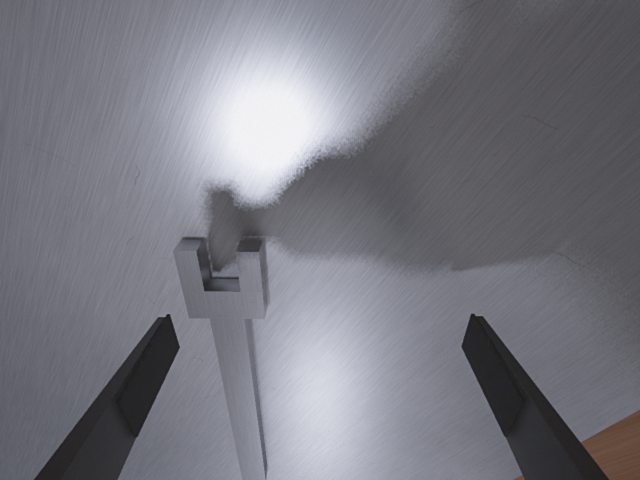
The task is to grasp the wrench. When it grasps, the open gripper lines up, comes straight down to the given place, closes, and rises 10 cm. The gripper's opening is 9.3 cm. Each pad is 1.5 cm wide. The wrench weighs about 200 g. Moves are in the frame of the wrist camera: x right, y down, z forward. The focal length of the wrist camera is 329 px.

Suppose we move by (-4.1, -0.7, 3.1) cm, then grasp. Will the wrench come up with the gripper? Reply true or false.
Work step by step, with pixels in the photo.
Open fingertips: (109, 293) and (333, 293)
Their height above the table: 0.6 cm
Way in: clear.
The fingers overlap it by 0.3 cm from their tips.
Width at the pads: 3.1 cm
Once gripped, the pads press on it head-on.
Weight: about 200 g
Center of mass: (240, 381), 5.7 cm horizontally from the middle of where it's gripped
The pads can hold that.
Answer: true
